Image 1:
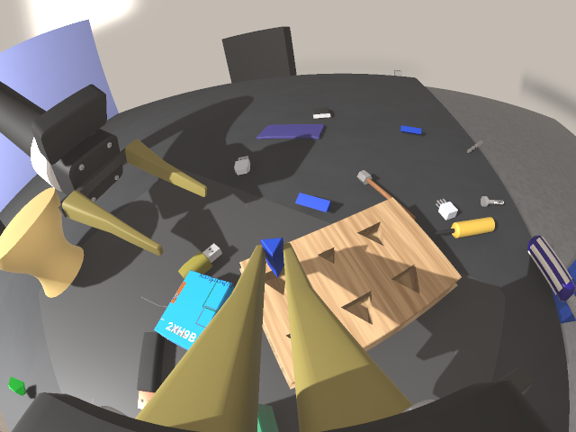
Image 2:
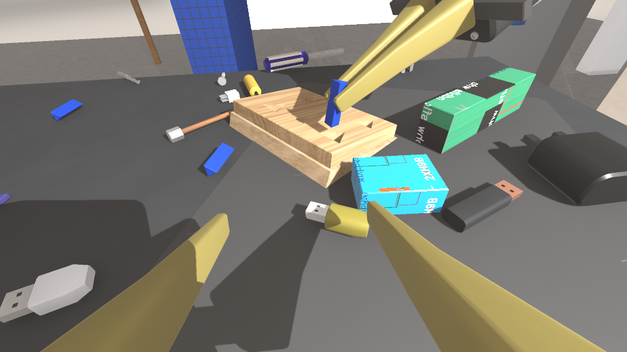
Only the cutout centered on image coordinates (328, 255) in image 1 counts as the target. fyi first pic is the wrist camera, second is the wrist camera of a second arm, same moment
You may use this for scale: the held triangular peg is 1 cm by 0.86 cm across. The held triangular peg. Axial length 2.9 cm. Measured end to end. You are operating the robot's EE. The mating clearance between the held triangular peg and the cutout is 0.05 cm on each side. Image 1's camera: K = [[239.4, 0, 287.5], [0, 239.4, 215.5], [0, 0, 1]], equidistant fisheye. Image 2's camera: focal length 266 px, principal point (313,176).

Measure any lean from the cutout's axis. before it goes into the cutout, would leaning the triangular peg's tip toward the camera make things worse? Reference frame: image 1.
no
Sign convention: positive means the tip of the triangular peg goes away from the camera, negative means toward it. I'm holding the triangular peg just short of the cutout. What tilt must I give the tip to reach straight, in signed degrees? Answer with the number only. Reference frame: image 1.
-6
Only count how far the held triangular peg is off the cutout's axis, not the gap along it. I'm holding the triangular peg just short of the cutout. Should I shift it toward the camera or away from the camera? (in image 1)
I should shift it away from the camera.
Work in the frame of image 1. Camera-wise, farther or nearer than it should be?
Nearer
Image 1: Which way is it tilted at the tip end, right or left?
left
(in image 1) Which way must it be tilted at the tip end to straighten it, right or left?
right
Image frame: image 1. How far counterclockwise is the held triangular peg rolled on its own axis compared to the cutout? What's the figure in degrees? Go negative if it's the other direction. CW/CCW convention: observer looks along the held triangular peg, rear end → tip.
-19
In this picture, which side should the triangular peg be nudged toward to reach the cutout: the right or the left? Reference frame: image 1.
It should be nudged toward the right.
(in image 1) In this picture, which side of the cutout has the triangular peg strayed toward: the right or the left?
It has strayed toward the left.
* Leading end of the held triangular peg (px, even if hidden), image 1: (276,268)
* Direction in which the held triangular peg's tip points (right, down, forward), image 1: [0.03, 0.56, 0.83]
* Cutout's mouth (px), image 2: (301,119)
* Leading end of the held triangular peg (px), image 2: (331,125)
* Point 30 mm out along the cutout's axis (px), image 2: (303,79)
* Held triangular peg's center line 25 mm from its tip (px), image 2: (338,87)
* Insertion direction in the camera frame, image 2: [-0.07, 0.82, 0.56]
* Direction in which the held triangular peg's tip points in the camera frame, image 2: [-0.15, 0.86, 0.49]
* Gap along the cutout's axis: 7 mm
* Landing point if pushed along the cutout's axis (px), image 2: (330,135)
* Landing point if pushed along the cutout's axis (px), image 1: (278,274)
